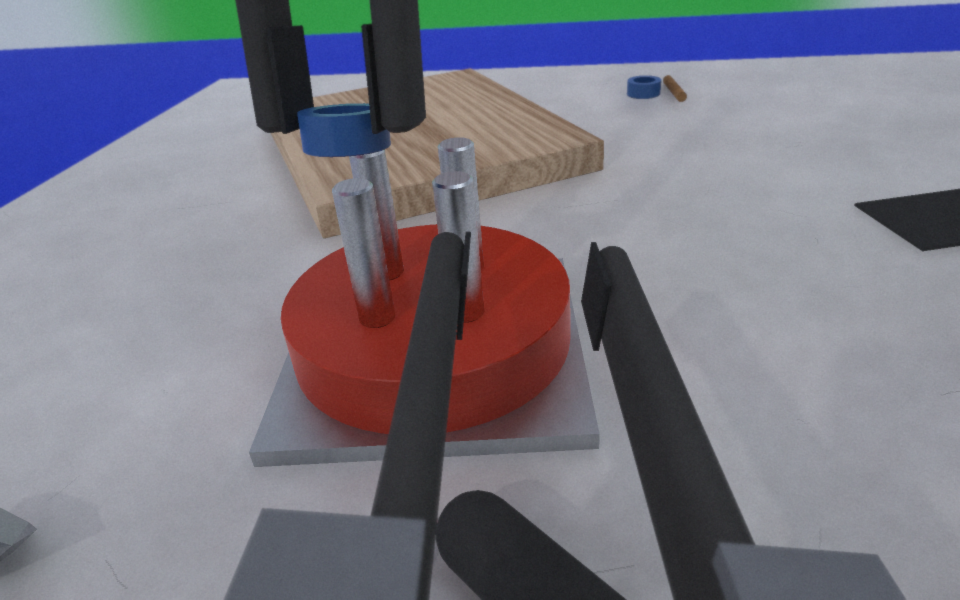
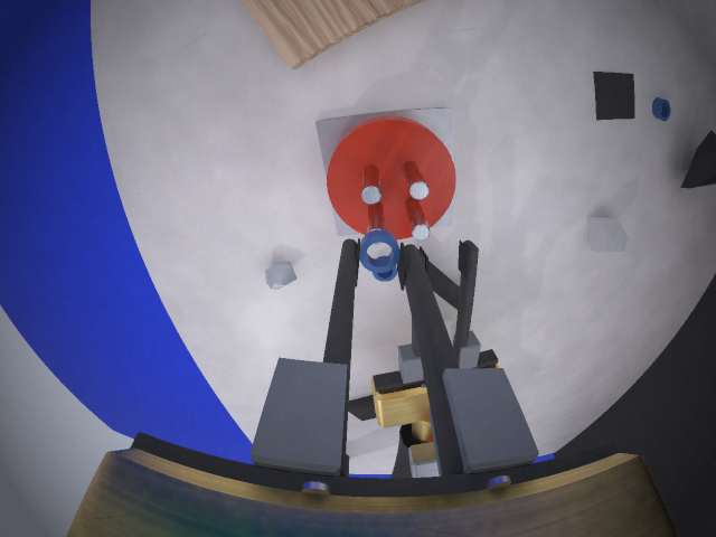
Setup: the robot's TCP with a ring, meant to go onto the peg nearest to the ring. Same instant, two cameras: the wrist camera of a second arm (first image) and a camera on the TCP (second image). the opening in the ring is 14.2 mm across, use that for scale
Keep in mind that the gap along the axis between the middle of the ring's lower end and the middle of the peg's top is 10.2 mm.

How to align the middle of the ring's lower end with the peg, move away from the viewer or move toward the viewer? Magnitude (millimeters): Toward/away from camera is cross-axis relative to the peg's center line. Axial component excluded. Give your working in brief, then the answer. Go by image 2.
Image 2: leading end at [378, 247], peg at [376, 237]
Image 1: leading end at [347, 148], peg at [351, 185]
Let g be the gap along the axis, d the offset away from image 2's camera, and s the offset to the right in image 2
s ≈ 0.9 mm
In image 2 it looks 5.9 mm out along the axis: 0.51 g + 0.86 d = 5.9
In image 1 it looks 9.1 mm out along the axis: 0.93 g - 0.36 d - 0.11 s = 9.1
Solving: g = 10.2 mm, d = 0.8 mm
Answer: 0.8 mm toward
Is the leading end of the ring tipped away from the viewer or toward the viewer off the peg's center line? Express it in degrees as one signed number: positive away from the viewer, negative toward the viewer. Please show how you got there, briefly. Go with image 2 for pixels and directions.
Leading end at [378, 247]
10 mm back along its center line: [379, 255]
If it were straight, that would be at [379, 258]
The difference has a component of 2.5 px toward the viewer
At about 1.59 px/mm, that's 2.5 / 1.59 = 1.6 mm
Its rear end leans asin(1.6 / 10) = 9° that way, so its leading end points away from the viewer
Answer: 9
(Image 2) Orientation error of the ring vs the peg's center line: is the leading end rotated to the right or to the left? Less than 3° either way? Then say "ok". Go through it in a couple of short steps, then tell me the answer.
Leading end at [378, 247]
10 mm back along its center line: [379, 255]
If it were straight, that would be at [379, 258]
The difference has a component of 0.5 px to the right
At about 1.92 px/mm, that's 0.5 / 1.92 = 0.3 mm
Its rear end leans asin(0.3 / 10) = 2° that way, so its leading end points to the left
Answer: ok
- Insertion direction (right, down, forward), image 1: [0.07, 0.84, 0.54]
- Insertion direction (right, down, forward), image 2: [0.03, -0.60, 0.80]
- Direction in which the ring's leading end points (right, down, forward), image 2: [0.02, -0.46, 0.89]
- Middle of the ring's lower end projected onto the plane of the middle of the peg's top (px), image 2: [378, 238]
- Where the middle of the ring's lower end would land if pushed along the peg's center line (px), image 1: [354, 186]
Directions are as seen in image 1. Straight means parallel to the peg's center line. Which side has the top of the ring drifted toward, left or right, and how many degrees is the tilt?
Right, 4°
